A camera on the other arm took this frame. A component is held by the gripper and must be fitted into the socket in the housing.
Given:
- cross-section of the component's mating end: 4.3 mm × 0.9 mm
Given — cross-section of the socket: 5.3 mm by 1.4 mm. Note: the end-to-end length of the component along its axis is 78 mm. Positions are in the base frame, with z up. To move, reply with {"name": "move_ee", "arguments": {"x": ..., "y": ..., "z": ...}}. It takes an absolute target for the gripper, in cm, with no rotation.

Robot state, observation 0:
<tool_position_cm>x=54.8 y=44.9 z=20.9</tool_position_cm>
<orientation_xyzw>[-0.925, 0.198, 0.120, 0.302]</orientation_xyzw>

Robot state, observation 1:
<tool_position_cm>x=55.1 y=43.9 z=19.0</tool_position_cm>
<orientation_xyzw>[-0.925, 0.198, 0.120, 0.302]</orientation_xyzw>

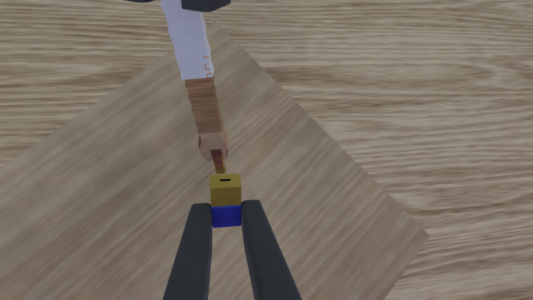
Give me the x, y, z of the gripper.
x=55.1 y=43.9 z=19.0
